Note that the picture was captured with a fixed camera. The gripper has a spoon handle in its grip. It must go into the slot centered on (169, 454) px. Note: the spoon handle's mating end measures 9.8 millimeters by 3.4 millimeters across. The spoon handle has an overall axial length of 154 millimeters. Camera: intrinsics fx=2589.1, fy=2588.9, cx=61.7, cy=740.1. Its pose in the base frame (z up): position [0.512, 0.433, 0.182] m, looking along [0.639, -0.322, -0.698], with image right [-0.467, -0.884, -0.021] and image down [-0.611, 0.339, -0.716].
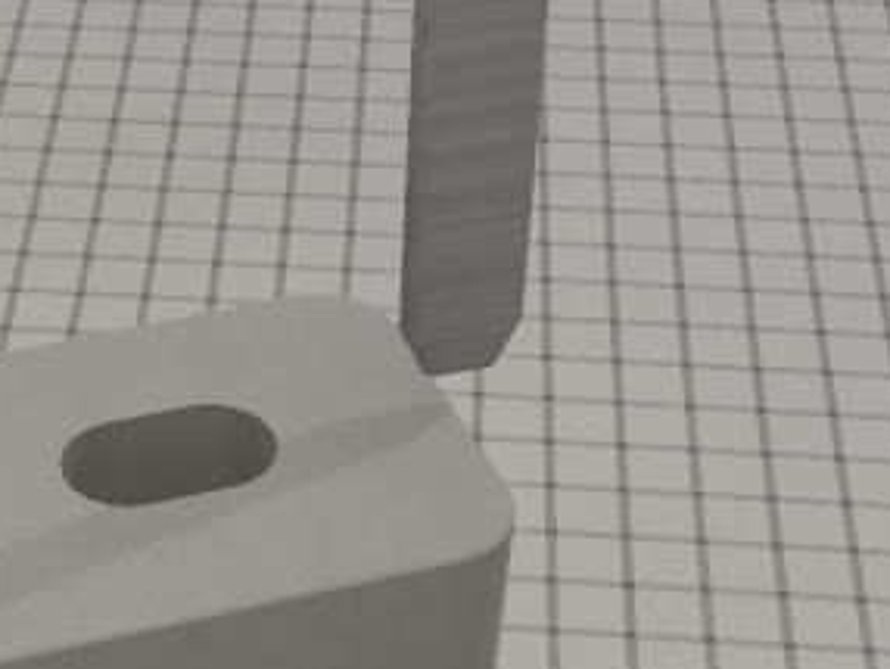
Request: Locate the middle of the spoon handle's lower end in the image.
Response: (458, 365)
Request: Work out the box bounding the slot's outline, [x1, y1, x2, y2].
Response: [61, 404, 277, 506]
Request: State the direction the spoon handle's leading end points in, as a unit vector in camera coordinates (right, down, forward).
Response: [0.05, 0.76, 0.65]
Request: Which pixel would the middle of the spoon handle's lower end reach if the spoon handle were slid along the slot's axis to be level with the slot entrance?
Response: (455, 395)
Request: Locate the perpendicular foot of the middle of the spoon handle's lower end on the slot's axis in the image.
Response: (169, 423)
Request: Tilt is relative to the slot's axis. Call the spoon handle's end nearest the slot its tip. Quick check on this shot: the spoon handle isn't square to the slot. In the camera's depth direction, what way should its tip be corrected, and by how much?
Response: Away from the camera, 4°
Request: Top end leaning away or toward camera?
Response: away
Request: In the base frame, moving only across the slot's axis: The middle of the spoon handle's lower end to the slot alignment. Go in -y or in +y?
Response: +y
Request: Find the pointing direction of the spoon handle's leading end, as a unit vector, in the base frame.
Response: [-0.07, 0.01, -1.00]
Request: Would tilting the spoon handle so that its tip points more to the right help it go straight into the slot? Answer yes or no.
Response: no
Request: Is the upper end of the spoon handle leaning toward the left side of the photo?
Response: Yes
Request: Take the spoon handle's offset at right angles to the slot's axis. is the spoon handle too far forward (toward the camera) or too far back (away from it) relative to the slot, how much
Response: too far back, 9 mm
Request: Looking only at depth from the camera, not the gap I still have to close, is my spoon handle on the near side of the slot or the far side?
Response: It's on the far side.
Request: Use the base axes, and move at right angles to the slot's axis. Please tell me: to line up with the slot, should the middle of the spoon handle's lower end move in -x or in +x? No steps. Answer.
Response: +x
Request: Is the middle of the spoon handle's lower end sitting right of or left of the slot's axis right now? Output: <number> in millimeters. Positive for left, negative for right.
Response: -22
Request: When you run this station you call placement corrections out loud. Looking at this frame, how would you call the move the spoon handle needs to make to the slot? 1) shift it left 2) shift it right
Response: 1
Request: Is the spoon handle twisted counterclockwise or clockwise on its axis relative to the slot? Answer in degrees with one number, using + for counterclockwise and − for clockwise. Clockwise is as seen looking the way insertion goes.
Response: -4
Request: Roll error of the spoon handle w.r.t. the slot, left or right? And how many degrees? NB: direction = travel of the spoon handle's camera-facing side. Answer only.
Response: Left, 4 degrees
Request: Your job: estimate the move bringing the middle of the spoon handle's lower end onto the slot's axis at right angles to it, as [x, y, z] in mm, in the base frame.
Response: [4.6, 23.3, 0.0]
